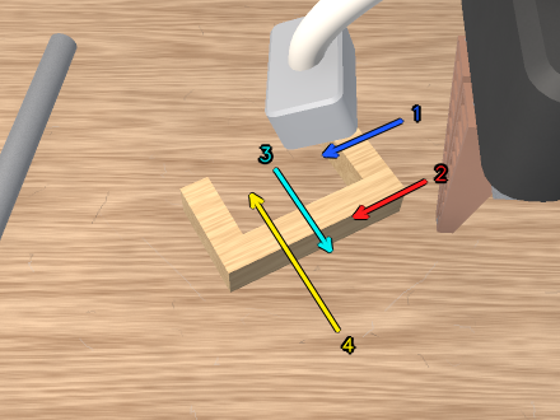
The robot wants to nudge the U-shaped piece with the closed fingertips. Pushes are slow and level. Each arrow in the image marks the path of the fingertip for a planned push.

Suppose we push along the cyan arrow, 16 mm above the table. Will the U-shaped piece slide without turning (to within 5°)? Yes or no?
Yes
